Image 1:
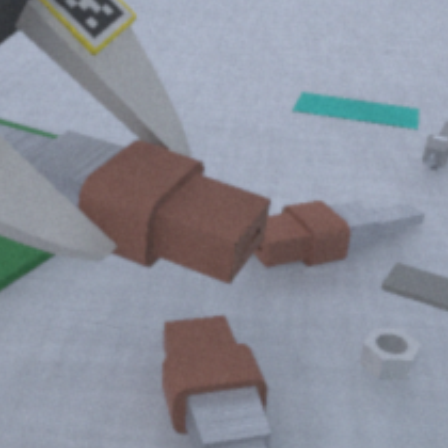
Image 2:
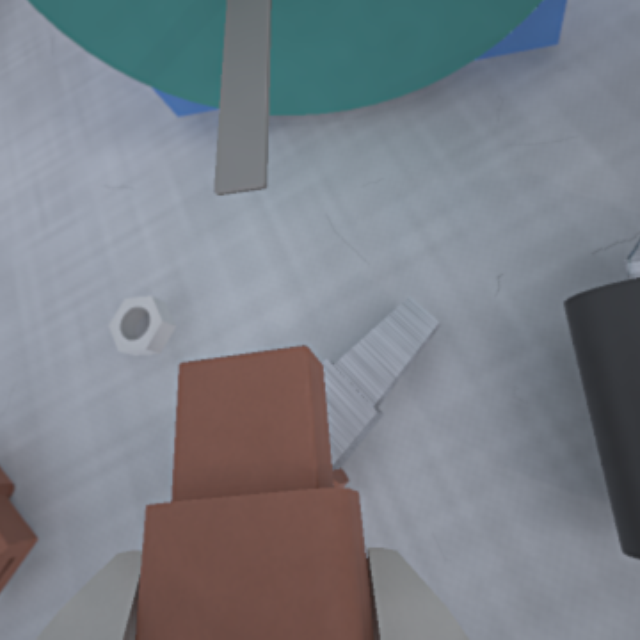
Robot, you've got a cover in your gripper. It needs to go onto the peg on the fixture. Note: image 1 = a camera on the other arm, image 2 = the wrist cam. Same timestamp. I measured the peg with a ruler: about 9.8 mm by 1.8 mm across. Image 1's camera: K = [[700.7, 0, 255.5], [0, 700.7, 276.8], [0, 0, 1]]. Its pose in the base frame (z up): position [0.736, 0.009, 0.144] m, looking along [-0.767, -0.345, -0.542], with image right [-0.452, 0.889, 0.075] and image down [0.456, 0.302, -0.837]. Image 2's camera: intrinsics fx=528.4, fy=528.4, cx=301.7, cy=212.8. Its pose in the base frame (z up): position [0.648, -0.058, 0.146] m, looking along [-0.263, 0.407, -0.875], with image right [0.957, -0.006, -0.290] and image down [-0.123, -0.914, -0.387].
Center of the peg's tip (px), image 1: [388, 275]
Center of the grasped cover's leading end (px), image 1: [251, 241]
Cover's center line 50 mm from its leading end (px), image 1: [52, 168]
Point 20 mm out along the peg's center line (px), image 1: [299, 247]
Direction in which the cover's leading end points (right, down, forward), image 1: [0.91, 0.35, -0.21]
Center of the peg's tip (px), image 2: [240, 191]
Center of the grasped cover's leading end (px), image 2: [253, 363]
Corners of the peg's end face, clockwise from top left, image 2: [215, 193], [263, 186], [265, 189], [218, 196]
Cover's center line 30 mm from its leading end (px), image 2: [257, 608]
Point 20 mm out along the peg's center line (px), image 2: [235, 302]
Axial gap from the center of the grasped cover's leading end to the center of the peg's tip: 0.030 m
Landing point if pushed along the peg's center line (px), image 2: [258, 188]
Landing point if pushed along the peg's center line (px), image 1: [382, 283]
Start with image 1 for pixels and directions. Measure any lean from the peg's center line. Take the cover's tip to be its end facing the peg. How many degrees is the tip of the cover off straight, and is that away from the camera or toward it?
7.9°, away from the camera
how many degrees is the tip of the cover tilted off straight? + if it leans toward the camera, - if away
-7.9°
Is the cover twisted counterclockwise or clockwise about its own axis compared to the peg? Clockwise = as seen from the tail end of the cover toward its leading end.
Clockwise
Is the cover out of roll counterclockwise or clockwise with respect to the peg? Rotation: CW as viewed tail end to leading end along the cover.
Clockwise
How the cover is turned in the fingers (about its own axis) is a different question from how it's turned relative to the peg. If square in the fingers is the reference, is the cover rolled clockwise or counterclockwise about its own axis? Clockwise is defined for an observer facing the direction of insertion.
Counterclockwise
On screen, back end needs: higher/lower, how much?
Lower, 2.4°
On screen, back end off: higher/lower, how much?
Higher, 2.4°
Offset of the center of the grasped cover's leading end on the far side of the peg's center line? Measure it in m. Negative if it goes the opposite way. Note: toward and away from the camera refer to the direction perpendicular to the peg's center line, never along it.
-0.003
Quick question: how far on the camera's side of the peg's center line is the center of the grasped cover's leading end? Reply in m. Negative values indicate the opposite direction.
0.003
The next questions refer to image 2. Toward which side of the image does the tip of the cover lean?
Left
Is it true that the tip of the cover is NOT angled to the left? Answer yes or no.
no
